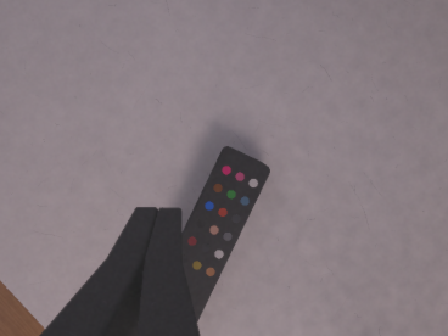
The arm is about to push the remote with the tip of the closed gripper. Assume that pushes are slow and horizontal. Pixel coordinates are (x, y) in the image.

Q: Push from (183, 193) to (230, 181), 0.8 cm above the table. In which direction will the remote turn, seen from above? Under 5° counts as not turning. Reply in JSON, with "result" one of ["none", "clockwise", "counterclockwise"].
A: {"result": "clockwise"}
